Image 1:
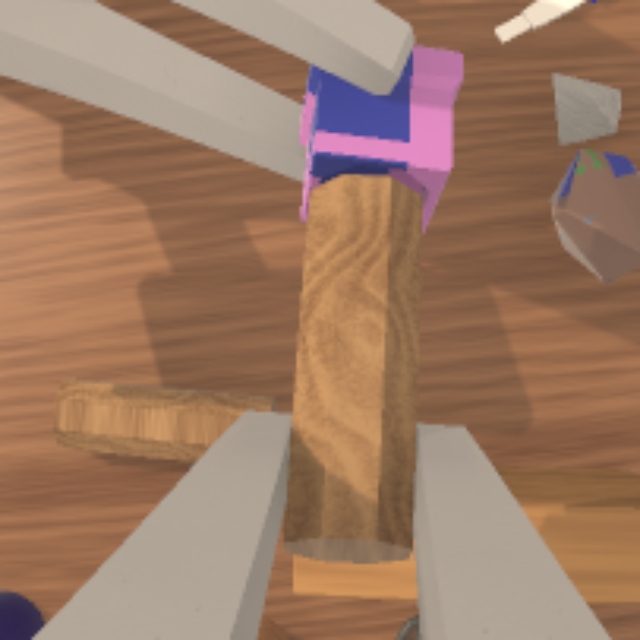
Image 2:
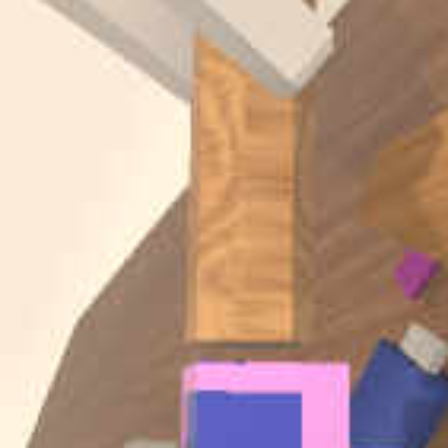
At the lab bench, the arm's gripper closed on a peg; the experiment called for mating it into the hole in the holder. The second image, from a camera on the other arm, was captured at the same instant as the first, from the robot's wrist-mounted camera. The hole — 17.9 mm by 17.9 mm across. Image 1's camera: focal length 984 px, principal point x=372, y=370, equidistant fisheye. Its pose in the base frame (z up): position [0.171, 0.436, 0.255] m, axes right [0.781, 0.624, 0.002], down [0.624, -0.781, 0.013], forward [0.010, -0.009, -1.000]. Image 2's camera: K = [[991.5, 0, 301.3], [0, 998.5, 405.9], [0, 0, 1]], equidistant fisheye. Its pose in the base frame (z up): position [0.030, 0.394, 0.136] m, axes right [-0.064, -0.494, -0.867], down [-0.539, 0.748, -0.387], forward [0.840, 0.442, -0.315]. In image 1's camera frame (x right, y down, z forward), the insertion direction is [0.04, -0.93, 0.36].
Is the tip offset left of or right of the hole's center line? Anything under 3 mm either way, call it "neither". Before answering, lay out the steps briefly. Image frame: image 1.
Tip at x=365, y=205, hole at x=372, y=197
Gap along the axis ≈ 2.9 mm
Pushed straight in, it lands at x=366, y=189
Its miss has a component of 6.1 px left
Scale that way ≈ 6.24 px/mm
Offset = 6.1 / 6.24 = 1.0 mm
Answer: neither
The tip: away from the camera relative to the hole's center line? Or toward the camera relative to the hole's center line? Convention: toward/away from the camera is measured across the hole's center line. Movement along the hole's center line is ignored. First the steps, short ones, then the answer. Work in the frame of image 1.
Image 1: tip at x=365, y=205, hole at x=372, y=197
Image 2: tip at x=249, y=344, hole at x=261, y=365
Let g be the gap along the axis, d the offset away from image 1's camera, and s the offset to the right in image 1
s ≈ -1.0 mm
In image 1 it looks 1.3 mm out along the axis: 0.85 g + 0.52 d = 1.3
In image 2 it looks -1.8 mm across the axis (right is positive): 0.96 d - 0.29 s = -1.8
Solving: g = 2.9 mm, d = -2.2 mm
Answer: Toward
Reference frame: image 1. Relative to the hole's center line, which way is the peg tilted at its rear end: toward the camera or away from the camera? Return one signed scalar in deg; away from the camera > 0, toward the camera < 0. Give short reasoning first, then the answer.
If it were straight, the peg would be seen about 59° from end-on
It's seen about 59° from end-on
Its rear end leans 59 - 59 = 0°
Answer: 0
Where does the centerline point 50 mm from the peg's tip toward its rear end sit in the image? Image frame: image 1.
x=349, y=519
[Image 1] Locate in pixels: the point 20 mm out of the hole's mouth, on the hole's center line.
x=366, y=309
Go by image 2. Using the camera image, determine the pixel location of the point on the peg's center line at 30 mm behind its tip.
x=252, y=143
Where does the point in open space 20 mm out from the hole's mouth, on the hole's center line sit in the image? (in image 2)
x=263, y=230
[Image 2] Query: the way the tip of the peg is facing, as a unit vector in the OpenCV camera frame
[-0.01, 1.00, -0.01]
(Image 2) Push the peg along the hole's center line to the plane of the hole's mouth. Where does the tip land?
x=249, y=364
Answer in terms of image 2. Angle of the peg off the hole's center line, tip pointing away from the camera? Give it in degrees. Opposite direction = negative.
0
